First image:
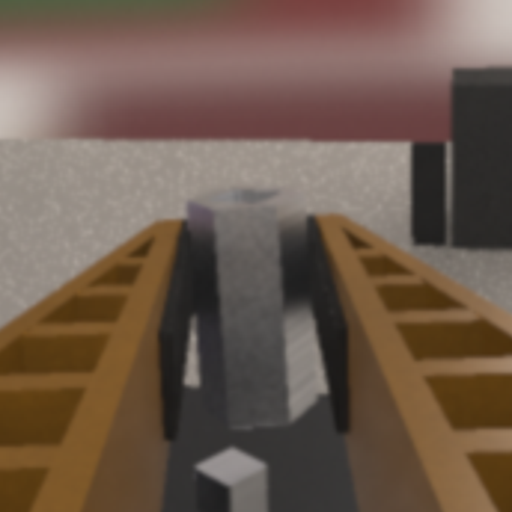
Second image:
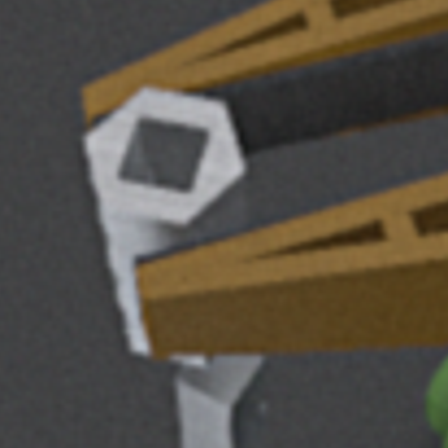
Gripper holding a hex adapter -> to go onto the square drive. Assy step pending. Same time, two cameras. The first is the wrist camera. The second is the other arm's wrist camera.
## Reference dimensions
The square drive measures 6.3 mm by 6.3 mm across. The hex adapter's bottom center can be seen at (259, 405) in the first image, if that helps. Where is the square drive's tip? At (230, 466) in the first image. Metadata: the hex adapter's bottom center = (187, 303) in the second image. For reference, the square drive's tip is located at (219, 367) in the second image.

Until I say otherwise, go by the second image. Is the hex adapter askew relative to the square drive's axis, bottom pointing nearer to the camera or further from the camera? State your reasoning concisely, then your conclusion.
Bottom at (187, 303)
20 mm back along its center line: (170, 191)
If it were straight, that would be at (176, 184)
The difference has a component of 7.0 px nearer to the camera
At about 9.54 px/mm, that's 7.0 / 9.54 = 0.7 mm
Its top leans asin(0.7 / 20) = 2° that way, so its bottom points further from the camera
So: Further

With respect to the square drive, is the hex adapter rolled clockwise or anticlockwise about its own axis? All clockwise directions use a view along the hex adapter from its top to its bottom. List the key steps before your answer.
Across its bottom, its midline runs from (121, 289) to (254, 318)
Matched to the square drive, that would run from (129, 273) to (247, 334)
So it's rolled about 16° anticlockwise
So: Anticlockwise

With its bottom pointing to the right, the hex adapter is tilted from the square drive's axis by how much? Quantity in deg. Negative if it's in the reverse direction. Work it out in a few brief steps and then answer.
Bottom at (187, 303)
20 mm back along its center line: (170, 191)
If it were straight, that would be at (176, 184)
The difference has a component of 6.9 px to the left
At about 11.44 px/mm, that's 6.9 / 11.44 = 0.6 mm
Its top leans asin(0.6 / 20) = 2° that way, so its bottom points to the right
So: 2

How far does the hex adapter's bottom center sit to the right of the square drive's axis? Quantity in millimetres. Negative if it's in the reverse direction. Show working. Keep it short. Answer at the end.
Bottom at (187, 303), square drive at (219, 367)
Gap along the axis ≈ 6.8 mm
Pushed straight on, it lands at (191, 340)
Its miss has a component of 25.6 px to the left
Scale that way ≈ 10.29 px/mm
Offset = 25.6 / 10.29 = 2.5 mm
So: -2.5

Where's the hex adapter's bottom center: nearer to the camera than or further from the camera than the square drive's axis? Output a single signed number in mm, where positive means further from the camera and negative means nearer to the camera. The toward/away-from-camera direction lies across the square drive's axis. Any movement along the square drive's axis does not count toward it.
3.3
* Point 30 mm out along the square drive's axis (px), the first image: (221, 226)
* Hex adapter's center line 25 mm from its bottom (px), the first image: (245, 204)
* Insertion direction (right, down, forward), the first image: [0.03, 0.99, 0.16]
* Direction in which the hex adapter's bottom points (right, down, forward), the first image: [0.07, 0.99, 0.13]
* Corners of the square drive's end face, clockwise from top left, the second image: (208, 328), (264, 357), (229, 408), (173, 377)
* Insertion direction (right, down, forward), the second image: [0.07, 0.57, 0.82]
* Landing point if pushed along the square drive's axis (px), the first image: (261, 457)

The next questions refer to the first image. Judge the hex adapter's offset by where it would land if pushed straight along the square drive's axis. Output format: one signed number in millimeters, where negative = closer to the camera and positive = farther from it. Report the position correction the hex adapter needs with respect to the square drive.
-1.8
